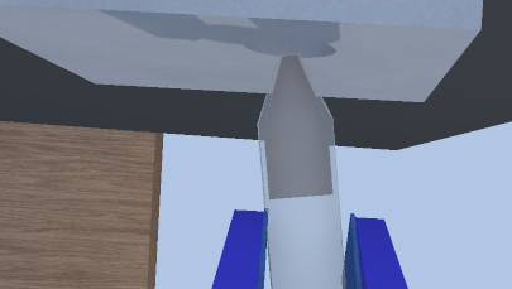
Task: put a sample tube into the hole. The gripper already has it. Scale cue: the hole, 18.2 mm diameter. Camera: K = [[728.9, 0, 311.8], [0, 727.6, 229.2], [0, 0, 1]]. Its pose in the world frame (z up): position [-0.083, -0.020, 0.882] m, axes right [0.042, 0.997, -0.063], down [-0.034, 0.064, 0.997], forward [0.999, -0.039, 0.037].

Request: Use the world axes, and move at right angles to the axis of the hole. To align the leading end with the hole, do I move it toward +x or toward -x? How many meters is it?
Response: 0.0067 m +x
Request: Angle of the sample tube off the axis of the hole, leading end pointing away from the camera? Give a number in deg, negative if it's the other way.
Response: -0.2
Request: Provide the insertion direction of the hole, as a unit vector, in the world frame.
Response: [0.00, 0.00, -1.00]
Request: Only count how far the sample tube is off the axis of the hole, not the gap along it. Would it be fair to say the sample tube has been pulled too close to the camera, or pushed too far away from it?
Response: pulled
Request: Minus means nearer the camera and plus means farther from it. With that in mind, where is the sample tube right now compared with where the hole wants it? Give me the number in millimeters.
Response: -6.7 mm
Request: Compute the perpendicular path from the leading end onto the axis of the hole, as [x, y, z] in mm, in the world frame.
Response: [6.7, -0.5, 0.0]
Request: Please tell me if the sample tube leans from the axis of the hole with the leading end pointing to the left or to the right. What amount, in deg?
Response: 8.2° left
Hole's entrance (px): (289, 48)
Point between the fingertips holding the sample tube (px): (306, 244)
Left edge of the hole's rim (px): (243, 44)
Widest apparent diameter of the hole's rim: 93 px
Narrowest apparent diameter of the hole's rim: 19 px
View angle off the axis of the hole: 78.2°
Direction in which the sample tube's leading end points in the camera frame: [-0.08, -1.00, -0.05]
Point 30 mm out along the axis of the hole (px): (280, 201)
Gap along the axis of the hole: 0.0022 m
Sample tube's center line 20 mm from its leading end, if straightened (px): (282, 159)
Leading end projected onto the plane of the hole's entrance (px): (290, 40)
